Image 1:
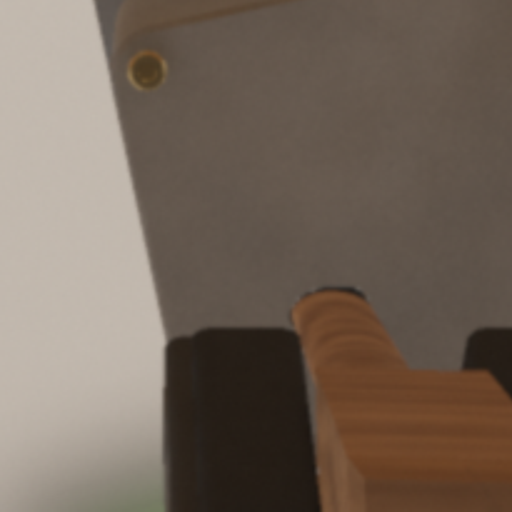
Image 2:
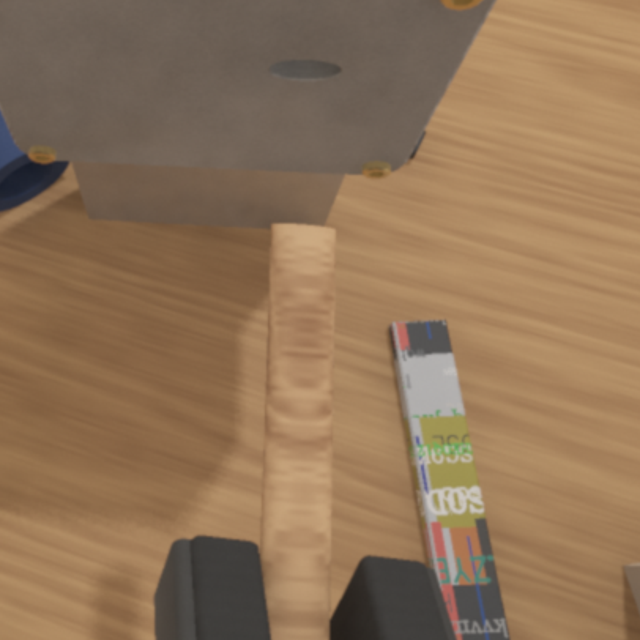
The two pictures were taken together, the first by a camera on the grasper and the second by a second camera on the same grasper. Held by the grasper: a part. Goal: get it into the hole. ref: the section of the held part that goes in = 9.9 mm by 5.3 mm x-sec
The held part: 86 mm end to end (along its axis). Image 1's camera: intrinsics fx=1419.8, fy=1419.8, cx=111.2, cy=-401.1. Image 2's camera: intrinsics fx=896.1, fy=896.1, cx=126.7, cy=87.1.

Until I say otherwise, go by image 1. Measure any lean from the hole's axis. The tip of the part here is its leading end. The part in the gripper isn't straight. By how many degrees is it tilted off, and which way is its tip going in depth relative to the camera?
11°, tip away from the camera
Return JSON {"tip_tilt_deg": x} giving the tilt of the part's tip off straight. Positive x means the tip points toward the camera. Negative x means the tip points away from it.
{"tip_tilt_deg": -11}
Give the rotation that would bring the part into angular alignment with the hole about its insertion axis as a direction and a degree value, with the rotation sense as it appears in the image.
anticlockwise 13 deg
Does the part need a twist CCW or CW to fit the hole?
It needs a 13° twist CCW.
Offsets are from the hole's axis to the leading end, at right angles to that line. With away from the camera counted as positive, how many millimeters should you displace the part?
9 mm
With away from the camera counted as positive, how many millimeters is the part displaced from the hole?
-9 mm
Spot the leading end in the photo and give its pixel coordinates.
[333, 315]
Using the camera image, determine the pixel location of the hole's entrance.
[330, 311]
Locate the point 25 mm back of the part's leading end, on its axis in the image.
[356, 363]
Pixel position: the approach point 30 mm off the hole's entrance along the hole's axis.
[363, 419]
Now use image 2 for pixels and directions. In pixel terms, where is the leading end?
[303, 227]
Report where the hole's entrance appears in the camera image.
[305, 70]
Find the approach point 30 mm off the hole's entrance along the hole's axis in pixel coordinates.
[307, 261]
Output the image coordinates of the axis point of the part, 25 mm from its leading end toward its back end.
[299, 402]
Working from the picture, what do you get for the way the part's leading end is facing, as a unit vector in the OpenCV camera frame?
[0.08, -0.96, 0.27]
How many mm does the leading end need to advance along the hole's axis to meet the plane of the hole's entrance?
22 mm
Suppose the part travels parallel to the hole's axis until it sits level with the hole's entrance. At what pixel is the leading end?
[302, 95]
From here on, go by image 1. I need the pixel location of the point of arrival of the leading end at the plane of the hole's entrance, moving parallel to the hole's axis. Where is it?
[312, 247]
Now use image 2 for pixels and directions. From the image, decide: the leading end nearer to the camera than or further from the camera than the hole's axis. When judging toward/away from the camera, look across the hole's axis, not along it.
further
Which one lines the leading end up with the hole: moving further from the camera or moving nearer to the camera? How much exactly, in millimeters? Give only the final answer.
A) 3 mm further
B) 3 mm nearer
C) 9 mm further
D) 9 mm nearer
D
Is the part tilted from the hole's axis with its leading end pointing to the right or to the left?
right
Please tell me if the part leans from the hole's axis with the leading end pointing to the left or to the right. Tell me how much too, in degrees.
2° right
